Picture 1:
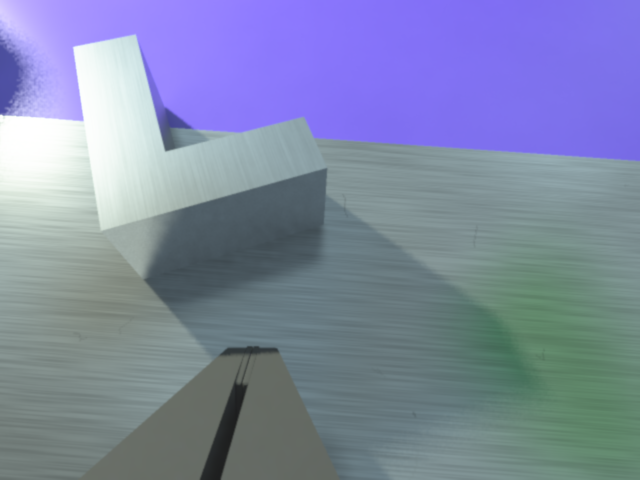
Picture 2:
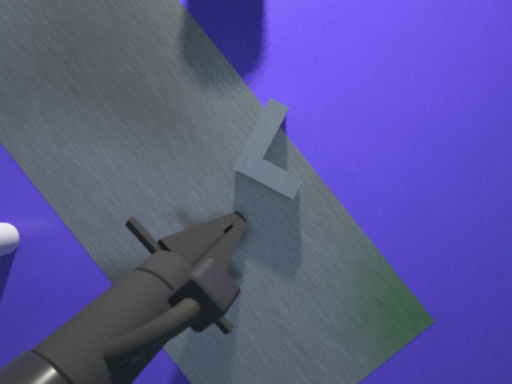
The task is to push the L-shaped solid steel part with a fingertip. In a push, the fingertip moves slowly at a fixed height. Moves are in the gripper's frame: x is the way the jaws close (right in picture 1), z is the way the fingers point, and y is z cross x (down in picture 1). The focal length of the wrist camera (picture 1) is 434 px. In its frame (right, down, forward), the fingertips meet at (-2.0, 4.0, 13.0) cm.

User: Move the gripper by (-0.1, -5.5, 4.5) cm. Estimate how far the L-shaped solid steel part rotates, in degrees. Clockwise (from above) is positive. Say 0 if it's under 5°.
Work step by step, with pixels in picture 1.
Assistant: The push goes from (253, 372) to (266, 178).
In picture 1, it goes mostly up.
The center of mass is at (179, 167). Projected to the push's height, it's at (187, 185).
The push's line passes right of the center of mass.
Pushing up, right of the center of mass, turns it counterclockwise.
Answer: -29
